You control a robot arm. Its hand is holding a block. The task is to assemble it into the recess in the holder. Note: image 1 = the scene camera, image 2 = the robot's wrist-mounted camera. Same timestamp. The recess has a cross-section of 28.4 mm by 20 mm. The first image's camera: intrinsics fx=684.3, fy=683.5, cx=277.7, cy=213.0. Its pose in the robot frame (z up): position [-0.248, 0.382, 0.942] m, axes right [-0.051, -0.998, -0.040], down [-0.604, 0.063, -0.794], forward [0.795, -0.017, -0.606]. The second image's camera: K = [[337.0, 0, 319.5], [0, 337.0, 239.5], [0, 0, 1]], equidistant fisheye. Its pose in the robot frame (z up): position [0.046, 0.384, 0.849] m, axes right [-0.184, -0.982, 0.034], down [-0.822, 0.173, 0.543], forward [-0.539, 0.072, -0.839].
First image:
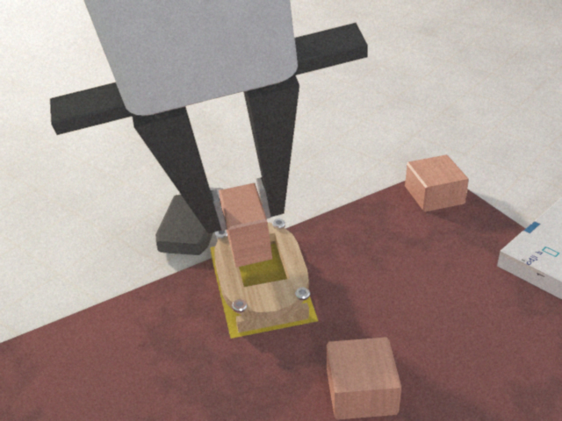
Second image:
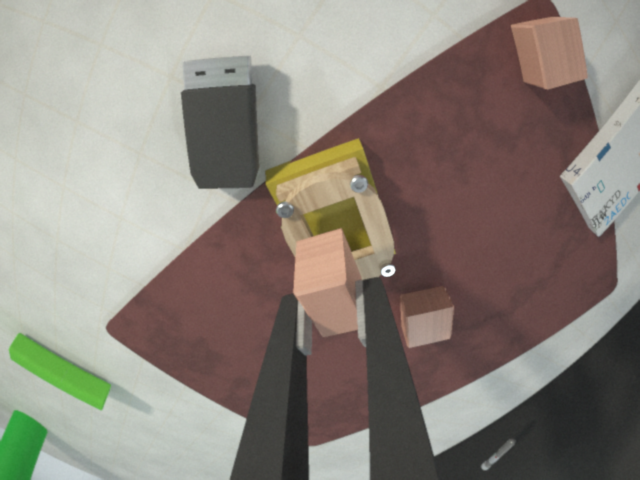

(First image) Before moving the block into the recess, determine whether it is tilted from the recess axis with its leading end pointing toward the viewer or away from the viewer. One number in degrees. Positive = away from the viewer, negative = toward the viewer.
1

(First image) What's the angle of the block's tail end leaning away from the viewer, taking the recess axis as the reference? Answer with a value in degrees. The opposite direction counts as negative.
-1

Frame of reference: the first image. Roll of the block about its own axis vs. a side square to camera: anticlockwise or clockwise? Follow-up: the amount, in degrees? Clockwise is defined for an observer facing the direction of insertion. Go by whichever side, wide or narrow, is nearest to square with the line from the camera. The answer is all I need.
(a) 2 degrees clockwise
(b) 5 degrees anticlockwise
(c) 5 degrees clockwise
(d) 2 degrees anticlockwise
b

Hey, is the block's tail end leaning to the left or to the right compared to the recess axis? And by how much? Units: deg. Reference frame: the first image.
Left, 4 degrees

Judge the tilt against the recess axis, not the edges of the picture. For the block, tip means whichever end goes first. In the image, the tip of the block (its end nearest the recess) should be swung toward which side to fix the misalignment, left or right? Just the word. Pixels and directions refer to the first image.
left
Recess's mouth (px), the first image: [260, 259]
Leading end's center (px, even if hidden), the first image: [248, 244]
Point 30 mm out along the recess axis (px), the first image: [257, 209]
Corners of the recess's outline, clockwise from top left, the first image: [231, 240], [274, 232], [289, 278], [243, 287]
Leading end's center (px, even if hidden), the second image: [330, 258]
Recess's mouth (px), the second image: [339, 235]
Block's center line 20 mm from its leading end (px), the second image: [332, 303]
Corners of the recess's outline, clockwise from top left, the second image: [299, 215], [354, 196], [374, 253], [327, 269]
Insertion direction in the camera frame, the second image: [-0.07, -0.62, 0.78]
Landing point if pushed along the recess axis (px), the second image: [327, 239]
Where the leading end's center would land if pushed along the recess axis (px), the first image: [249, 261]

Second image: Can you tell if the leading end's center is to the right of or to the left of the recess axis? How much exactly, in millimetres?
Left, 5 mm

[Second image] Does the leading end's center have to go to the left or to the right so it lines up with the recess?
Right
